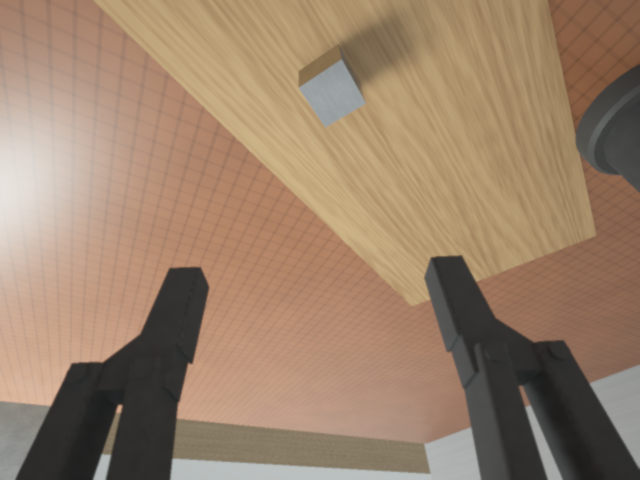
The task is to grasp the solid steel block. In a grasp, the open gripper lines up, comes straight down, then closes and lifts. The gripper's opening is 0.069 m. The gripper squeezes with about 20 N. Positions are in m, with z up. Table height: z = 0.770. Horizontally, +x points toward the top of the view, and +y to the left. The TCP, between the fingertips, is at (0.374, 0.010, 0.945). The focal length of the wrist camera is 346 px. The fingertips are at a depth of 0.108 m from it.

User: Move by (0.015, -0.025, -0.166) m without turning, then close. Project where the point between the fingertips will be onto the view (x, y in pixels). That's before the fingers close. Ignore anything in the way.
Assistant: (349, 40)

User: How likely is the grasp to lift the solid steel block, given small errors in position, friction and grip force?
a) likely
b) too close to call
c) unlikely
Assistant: c
